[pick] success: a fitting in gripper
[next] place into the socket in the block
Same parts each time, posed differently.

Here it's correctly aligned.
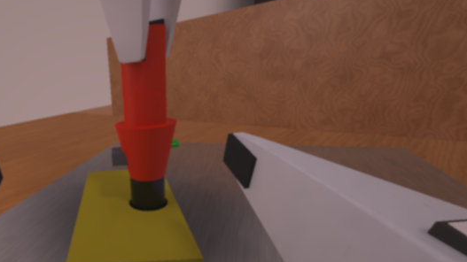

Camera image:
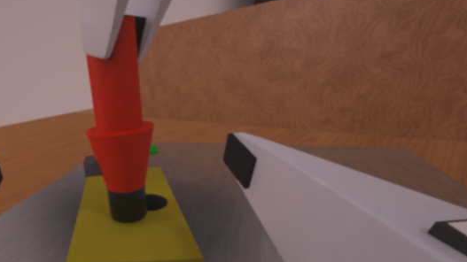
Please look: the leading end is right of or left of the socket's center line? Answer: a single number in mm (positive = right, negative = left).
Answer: -12.1
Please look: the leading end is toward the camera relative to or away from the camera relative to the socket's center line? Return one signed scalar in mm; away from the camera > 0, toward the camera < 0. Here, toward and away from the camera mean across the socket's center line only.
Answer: -18.3
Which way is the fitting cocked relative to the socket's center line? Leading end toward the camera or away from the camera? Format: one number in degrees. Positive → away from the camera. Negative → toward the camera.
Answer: 1
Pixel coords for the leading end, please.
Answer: [128, 213]
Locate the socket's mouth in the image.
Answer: [148, 202]

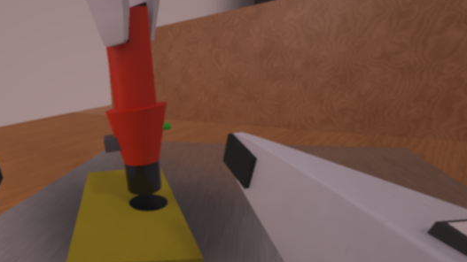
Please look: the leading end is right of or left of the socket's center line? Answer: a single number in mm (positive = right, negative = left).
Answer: -1.8
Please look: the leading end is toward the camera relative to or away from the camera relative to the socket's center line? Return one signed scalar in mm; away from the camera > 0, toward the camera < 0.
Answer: 1.1
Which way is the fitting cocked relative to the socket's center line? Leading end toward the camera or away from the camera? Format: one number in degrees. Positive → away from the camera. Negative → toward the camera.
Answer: -2
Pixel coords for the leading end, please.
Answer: [144, 188]
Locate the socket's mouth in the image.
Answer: [148, 202]

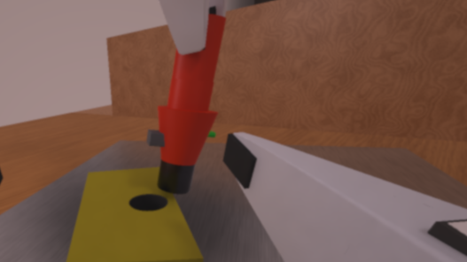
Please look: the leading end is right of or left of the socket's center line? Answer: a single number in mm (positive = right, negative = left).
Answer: 16.0
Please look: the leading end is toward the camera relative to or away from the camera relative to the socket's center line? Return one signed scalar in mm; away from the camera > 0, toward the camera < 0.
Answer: 10.2
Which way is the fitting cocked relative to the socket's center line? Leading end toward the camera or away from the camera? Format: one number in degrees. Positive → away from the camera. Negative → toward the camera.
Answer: -4
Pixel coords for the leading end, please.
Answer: [173, 188]
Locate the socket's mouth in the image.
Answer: [148, 202]

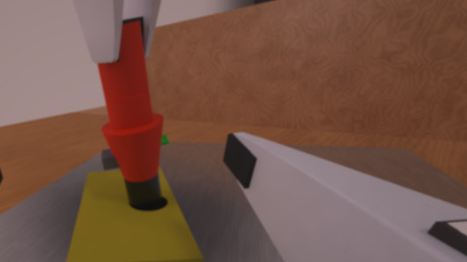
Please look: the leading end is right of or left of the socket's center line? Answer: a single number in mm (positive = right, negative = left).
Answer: -1.9
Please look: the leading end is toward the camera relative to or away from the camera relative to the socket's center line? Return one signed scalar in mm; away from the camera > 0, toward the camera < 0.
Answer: 1.3
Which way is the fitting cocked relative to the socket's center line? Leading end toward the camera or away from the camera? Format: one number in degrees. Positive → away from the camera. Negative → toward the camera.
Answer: 8
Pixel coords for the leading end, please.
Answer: [145, 198]
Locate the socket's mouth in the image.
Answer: [148, 202]

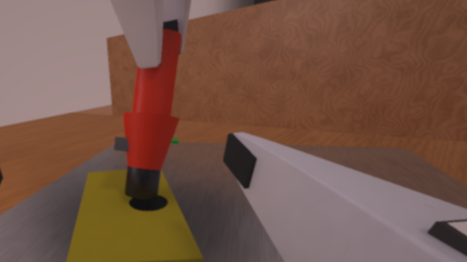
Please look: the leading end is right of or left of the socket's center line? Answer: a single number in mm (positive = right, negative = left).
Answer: -4.7
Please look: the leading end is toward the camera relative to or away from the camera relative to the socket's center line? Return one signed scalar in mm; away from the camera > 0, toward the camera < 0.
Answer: 2.6
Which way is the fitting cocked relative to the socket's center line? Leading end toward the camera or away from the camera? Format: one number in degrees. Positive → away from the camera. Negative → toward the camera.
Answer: -15
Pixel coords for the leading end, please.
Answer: [140, 196]
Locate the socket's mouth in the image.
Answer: [148, 202]

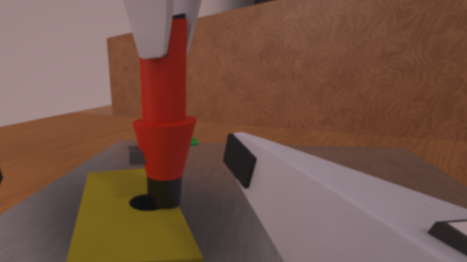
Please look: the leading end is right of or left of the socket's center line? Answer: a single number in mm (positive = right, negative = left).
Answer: 10.3
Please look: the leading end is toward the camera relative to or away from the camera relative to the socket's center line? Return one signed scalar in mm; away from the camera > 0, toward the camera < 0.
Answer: -1.9
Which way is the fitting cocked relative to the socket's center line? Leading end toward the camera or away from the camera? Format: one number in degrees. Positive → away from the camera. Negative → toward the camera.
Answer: 0
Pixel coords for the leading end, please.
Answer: [164, 201]
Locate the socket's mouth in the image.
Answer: [148, 202]

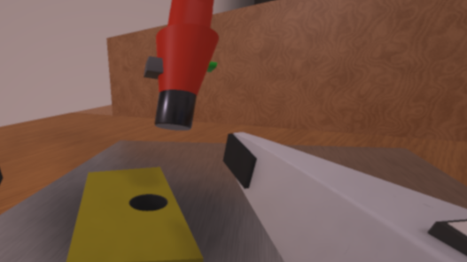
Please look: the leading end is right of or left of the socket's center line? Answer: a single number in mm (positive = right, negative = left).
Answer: 15.3
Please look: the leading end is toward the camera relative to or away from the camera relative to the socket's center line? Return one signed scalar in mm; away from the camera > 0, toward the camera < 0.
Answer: 5.3
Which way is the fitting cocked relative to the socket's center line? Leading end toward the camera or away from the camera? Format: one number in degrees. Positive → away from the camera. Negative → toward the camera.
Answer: -21
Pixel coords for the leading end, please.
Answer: [172, 127]
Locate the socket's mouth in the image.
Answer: [148, 202]
